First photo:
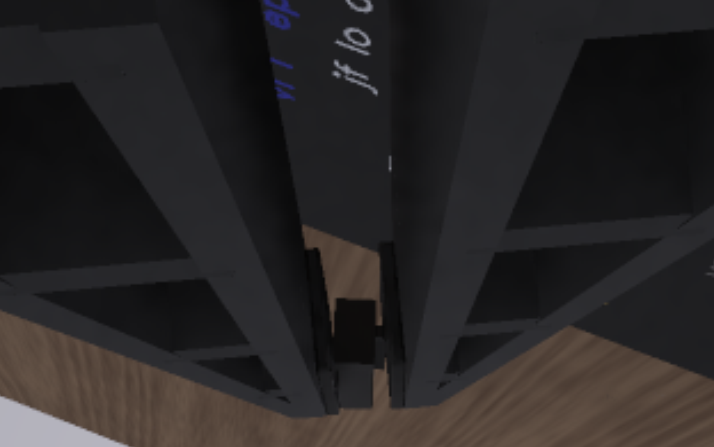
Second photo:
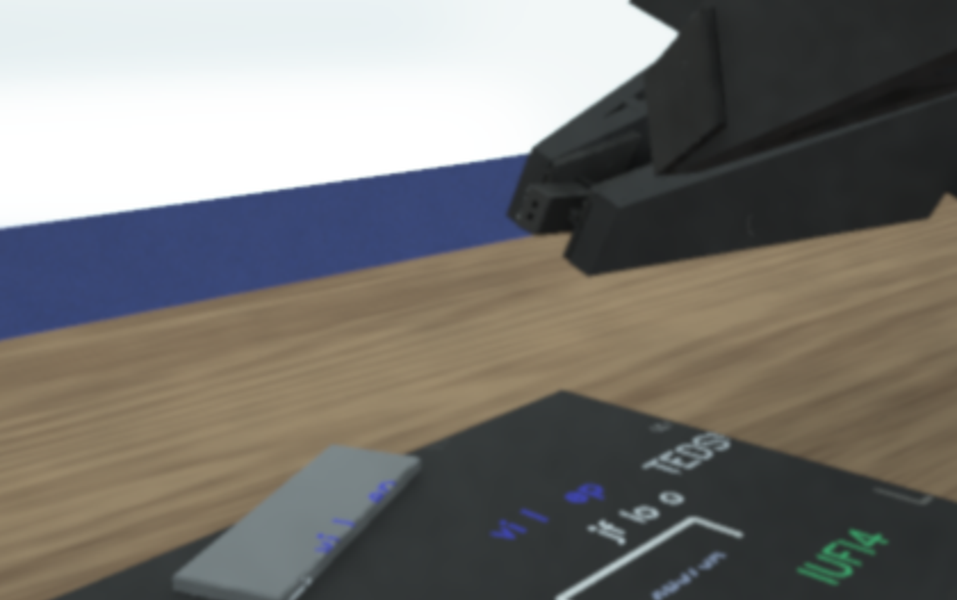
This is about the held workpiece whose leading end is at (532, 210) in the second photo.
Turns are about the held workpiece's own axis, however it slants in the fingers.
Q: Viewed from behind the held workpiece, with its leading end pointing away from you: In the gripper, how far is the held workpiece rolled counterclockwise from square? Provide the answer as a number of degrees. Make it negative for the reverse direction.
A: -7
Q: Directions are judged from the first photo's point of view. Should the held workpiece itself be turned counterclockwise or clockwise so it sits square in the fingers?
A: Counterclockwise
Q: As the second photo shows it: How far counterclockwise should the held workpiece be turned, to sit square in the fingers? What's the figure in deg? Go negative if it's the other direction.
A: -7
